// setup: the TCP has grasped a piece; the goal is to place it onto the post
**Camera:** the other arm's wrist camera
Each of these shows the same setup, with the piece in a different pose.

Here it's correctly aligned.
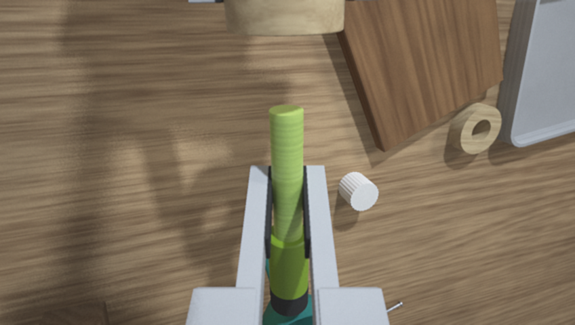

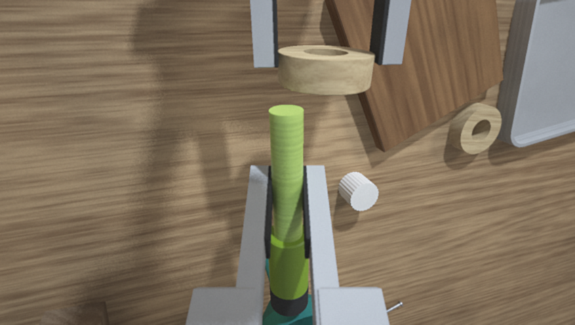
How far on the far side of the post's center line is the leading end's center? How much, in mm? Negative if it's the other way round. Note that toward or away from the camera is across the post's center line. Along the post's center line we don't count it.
18
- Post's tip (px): (286, 110)
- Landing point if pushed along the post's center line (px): (323, 94)

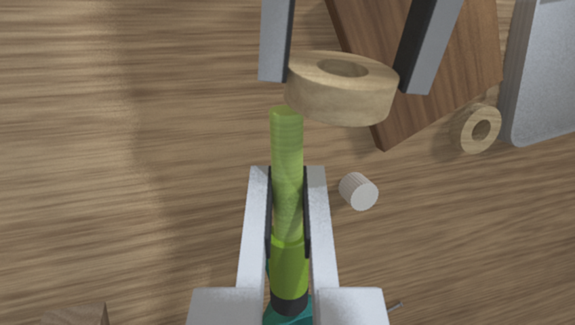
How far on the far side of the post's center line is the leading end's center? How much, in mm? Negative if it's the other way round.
0
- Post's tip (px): (286, 110)
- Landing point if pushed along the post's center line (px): (335, 110)

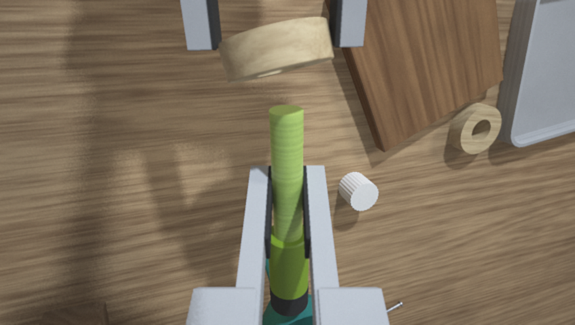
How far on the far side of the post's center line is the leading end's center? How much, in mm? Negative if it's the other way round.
1
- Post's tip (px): (286, 110)
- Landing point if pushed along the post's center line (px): (281, 109)
